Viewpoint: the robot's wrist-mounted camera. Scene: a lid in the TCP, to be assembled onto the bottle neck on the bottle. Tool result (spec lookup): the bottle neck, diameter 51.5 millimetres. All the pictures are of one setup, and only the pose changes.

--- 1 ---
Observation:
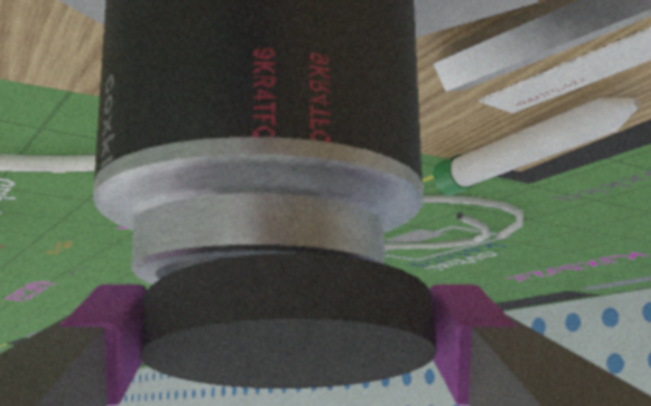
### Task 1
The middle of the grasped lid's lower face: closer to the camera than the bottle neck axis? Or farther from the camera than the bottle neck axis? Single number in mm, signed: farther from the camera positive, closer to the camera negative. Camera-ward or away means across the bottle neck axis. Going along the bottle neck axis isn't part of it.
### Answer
-7.1
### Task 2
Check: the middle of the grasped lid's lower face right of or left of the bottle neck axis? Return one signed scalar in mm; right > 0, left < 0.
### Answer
5.8
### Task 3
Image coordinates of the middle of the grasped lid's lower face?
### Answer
[287, 303]
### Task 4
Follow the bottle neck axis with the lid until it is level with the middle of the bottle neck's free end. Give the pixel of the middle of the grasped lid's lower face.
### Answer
[287, 270]
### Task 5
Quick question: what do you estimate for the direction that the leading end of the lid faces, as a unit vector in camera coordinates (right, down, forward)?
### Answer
[-0.01, -0.92, 0.39]

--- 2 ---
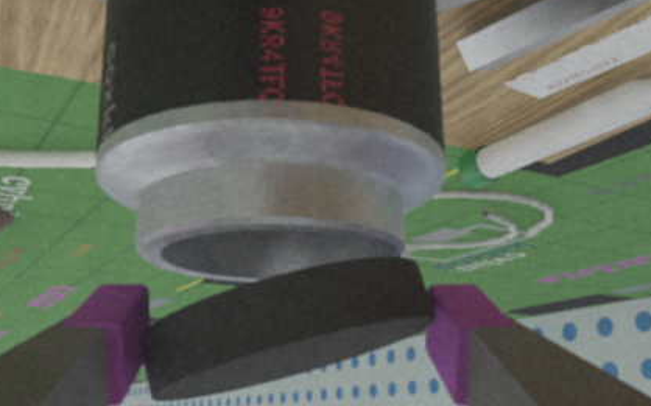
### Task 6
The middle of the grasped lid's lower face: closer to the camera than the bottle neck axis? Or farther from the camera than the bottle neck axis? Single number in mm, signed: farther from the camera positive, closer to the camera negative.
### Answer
2.9
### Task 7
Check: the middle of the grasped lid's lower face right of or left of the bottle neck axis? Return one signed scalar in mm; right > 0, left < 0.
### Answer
1.9
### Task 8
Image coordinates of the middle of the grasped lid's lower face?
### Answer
[280, 305]
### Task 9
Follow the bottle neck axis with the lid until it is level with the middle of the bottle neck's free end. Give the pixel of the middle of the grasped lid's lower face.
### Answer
[280, 261]
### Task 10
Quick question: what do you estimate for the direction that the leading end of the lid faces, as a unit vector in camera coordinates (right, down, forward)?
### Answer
[-0.26, -0.93, 0.27]

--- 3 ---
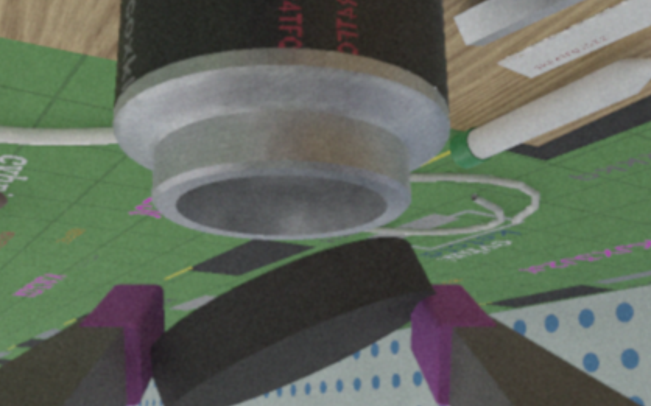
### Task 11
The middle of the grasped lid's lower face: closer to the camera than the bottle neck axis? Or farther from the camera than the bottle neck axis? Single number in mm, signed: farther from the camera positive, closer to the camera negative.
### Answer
0.0
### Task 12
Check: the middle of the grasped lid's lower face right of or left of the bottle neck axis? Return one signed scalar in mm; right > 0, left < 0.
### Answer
0.0
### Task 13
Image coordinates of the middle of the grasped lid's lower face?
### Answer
[281, 305]
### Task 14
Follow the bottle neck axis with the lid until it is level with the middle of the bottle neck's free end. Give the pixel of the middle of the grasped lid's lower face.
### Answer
[281, 209]
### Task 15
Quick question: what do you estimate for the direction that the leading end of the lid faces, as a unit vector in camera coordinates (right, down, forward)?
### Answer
[-0.40, -0.86, 0.30]

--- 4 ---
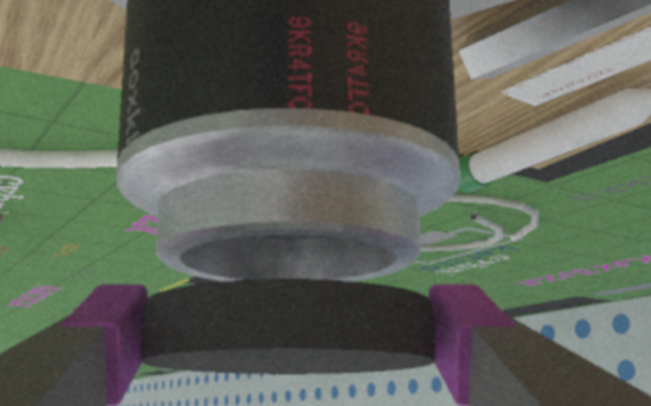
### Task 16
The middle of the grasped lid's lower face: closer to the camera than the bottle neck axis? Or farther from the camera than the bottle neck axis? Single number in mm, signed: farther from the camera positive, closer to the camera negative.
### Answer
0.0
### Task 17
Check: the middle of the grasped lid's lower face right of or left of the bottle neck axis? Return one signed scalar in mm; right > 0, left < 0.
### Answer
0.0
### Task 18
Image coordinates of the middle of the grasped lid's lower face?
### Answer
[288, 305]
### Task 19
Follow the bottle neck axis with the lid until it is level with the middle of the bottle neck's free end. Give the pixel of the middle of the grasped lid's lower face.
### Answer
[288, 261]
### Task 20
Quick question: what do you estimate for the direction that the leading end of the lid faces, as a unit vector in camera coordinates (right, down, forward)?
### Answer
[0.00, -0.97, 0.26]

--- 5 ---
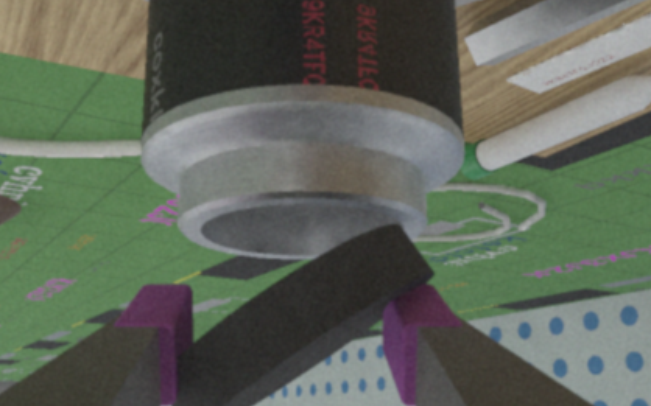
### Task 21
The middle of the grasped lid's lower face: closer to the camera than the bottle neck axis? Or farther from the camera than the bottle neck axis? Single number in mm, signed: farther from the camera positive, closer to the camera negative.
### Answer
-7.3
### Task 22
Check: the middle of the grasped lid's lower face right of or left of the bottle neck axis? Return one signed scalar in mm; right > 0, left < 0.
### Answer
-3.9
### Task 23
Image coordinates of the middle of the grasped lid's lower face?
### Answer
[283, 307]
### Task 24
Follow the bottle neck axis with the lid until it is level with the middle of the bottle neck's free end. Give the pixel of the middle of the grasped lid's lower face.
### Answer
[283, 223]
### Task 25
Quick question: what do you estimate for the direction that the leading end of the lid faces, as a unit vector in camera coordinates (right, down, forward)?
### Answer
[-0.55, -0.80, 0.23]

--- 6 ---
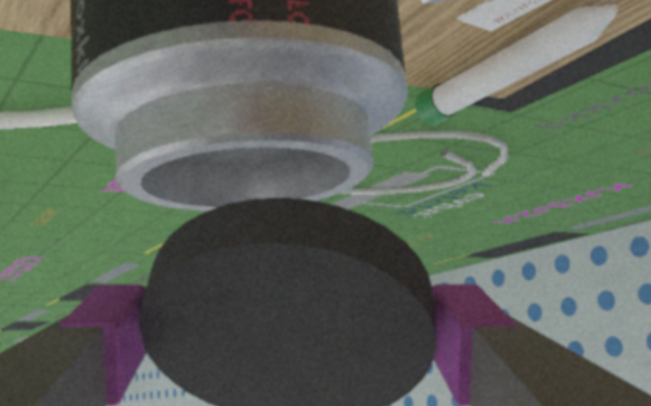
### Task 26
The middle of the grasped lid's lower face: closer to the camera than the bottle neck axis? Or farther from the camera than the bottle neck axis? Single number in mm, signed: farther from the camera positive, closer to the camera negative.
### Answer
0.1
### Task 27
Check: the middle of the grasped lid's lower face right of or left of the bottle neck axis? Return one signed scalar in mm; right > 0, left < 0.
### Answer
7.2
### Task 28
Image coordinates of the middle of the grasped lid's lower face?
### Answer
[290, 299]
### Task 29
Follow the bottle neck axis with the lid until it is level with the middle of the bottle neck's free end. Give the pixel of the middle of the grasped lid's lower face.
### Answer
[281, 178]
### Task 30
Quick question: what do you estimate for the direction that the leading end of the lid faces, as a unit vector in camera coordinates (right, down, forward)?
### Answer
[0.08, -0.71, 0.70]
